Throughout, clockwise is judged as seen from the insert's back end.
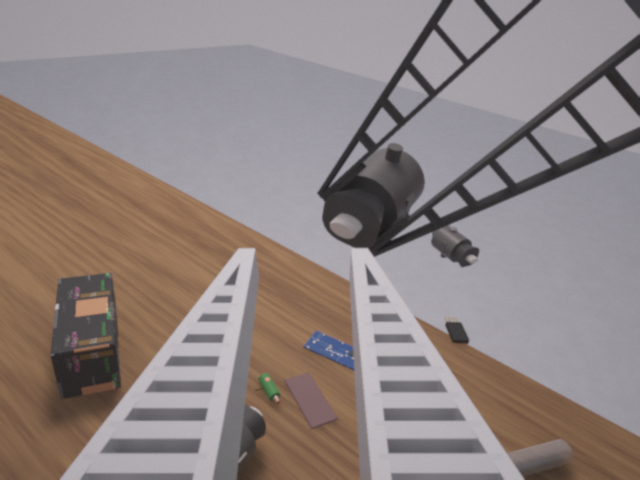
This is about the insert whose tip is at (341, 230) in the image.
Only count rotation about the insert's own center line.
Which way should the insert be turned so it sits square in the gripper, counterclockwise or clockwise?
Counterclockwise
